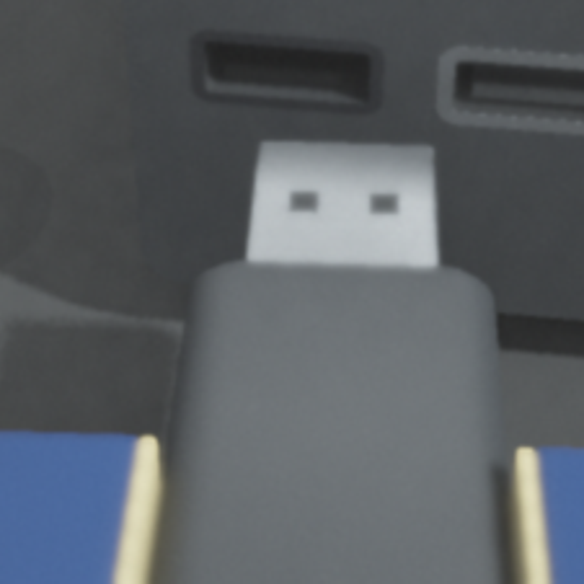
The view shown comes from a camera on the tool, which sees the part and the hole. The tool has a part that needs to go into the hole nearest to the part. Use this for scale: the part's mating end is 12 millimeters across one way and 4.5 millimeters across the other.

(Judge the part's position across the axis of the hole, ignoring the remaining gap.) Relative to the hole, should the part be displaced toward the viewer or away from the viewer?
Toward the viewer
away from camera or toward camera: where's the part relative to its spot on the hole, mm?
away from camera, 1.1 mm
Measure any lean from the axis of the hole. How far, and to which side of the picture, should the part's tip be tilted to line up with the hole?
4° to the right
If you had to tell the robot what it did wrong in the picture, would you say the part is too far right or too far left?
I'd say it's too far right.
